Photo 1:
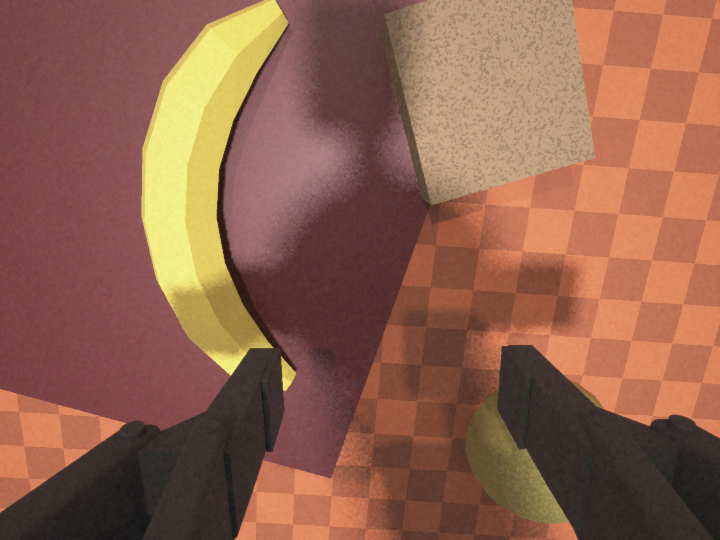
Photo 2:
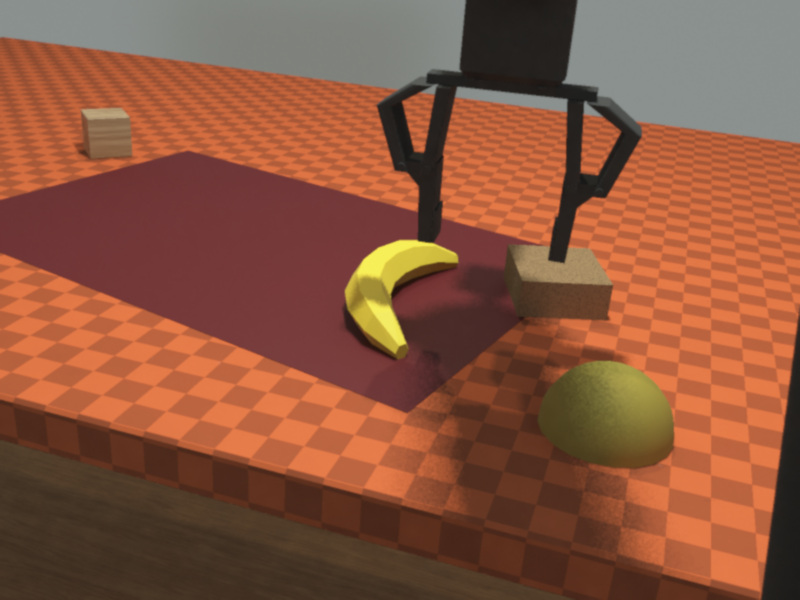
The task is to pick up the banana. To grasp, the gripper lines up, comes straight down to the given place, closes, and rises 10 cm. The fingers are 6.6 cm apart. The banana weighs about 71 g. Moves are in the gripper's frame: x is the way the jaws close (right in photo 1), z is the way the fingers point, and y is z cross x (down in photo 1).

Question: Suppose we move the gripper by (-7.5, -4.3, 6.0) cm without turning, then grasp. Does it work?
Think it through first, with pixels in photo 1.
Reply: Open fingertips: (120, 216) and (279, 214)
Their height above the table: 0.5 cm
Way in: clear.
The fingers overlap it by 2.1 cm from their tips.
Width at the pads: 3.0 cm
Once gripped, the pads press on it about 5° from head-on.
Weight: about 71 g
Center of mass: (204, 217), 1.0 cm horizontally from the middle of where it's gripped
The pads can hold that.
Answer: Yes.

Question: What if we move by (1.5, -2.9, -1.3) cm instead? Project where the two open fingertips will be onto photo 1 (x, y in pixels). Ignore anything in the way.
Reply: (325, 305) and (580, 302)

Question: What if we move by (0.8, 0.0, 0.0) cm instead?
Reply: (307, 379) and (523, 377)
